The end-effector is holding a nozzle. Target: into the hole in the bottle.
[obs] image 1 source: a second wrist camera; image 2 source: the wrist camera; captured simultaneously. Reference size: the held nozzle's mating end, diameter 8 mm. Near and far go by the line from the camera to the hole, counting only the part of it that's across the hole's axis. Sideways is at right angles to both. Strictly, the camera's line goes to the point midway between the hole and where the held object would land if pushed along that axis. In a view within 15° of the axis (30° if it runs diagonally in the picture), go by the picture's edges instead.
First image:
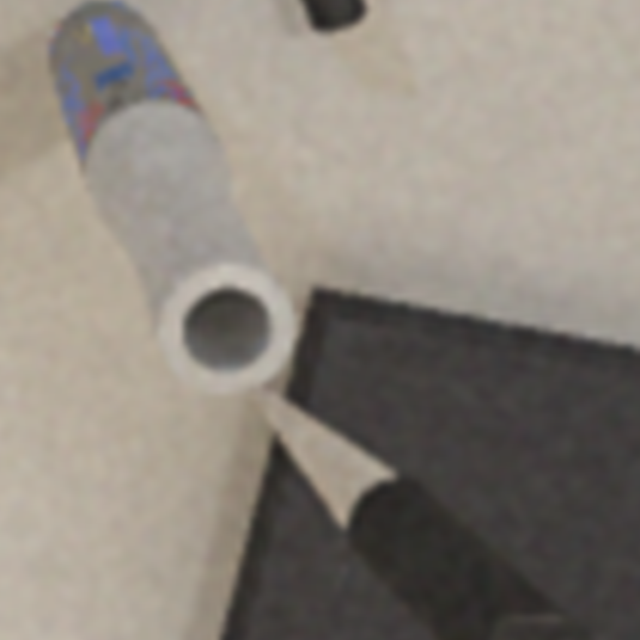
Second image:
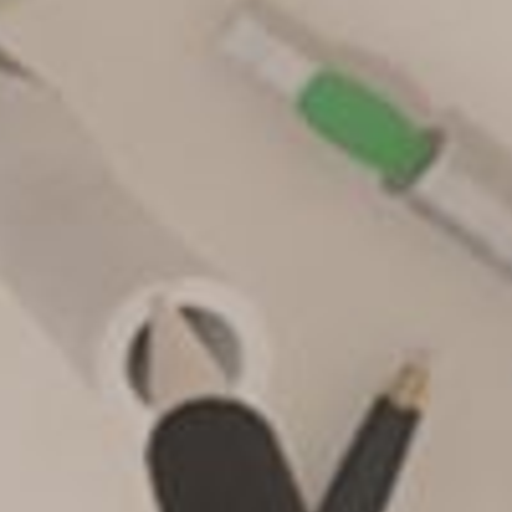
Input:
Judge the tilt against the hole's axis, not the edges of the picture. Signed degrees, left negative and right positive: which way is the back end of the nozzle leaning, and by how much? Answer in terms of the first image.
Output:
+10°

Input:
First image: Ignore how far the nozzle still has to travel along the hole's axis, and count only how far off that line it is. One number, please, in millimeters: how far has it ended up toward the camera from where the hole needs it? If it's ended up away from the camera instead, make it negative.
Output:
-7.2 mm

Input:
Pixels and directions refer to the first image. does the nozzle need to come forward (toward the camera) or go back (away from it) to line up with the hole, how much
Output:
forward, 7.2 mm

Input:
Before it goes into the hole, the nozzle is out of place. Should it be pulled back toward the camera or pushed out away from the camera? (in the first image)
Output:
Pulled back
